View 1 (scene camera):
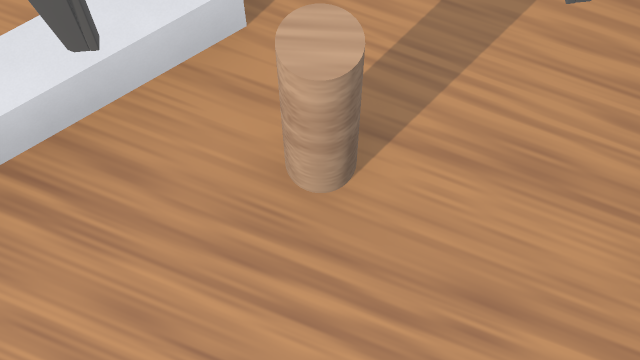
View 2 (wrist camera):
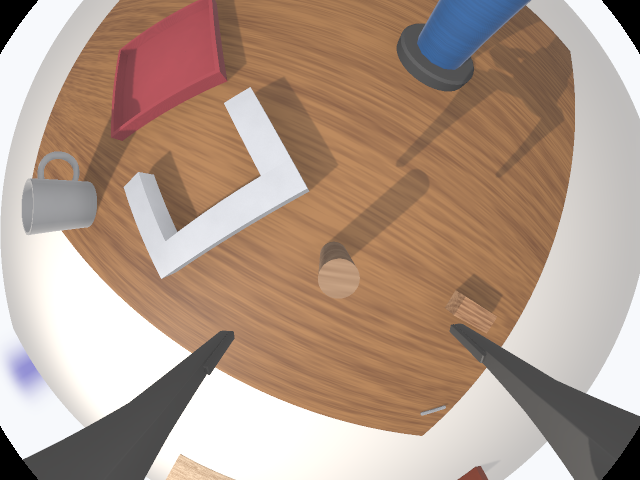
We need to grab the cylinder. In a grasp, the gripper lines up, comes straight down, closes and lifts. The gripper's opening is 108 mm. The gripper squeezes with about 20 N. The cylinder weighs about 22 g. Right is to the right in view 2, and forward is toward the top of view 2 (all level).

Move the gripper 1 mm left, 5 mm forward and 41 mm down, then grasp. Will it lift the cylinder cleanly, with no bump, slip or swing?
No

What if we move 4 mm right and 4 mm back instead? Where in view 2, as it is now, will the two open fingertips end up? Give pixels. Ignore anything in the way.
[242, 342] and [454, 333]

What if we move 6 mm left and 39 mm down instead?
[247, 303] and [413, 301]

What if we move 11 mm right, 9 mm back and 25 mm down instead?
[267, 327] and [442, 320]

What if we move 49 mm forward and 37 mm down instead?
[250, 228] and [429, 227]

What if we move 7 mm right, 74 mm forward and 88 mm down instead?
[278, 192] and [410, 192]

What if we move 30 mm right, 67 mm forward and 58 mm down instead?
[302, 197] and [452, 200]

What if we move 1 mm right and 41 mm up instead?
[200, 388] and [497, 372]
